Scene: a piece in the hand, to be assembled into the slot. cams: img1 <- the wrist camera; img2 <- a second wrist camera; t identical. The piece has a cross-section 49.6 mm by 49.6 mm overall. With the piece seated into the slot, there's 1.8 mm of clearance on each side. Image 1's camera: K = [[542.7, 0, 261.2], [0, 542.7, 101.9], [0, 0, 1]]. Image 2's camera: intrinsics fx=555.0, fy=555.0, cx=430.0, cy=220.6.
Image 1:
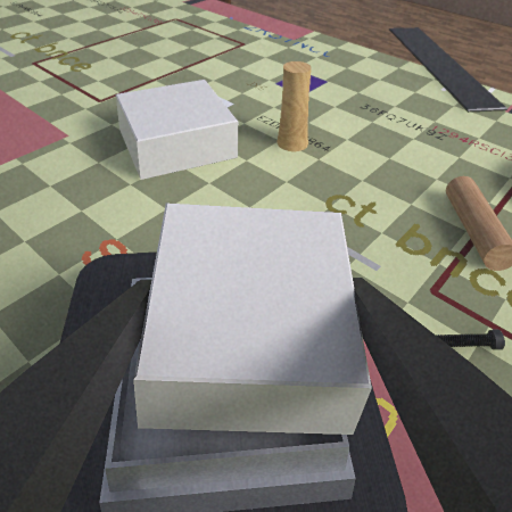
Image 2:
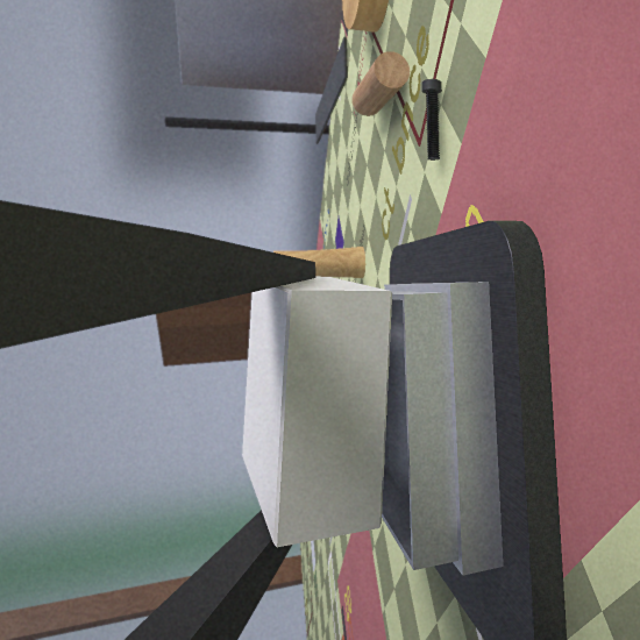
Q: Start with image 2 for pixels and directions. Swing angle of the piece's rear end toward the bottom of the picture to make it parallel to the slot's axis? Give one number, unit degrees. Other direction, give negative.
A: 2
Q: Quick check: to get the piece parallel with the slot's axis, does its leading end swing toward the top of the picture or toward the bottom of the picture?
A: Up
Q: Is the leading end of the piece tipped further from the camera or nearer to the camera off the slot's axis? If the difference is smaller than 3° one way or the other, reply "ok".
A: Further
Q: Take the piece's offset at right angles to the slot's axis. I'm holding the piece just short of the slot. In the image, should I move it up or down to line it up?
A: down
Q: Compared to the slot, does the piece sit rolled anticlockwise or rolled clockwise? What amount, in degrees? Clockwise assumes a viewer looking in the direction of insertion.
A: 5° clockwise
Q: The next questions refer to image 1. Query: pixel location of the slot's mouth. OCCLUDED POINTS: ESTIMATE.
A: [225, 350]
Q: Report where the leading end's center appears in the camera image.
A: [247, 333]
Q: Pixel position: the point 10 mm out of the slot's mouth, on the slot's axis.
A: [224, 325]
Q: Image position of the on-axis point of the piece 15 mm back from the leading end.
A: [252, 299]
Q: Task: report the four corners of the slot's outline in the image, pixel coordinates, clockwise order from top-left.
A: [135, 281], [305, 271], [343, 441], [111, 462]
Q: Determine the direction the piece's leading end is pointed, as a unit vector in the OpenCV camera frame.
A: [-0.09, 0.81, 0.58]
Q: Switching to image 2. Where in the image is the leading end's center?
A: [352, 381]
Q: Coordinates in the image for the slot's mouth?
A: [378, 402]
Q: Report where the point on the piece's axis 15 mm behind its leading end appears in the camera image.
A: [292, 384]
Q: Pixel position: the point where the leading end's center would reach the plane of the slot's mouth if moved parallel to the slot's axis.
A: [377, 378]
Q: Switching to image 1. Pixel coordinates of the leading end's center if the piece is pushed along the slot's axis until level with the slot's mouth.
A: [247, 349]
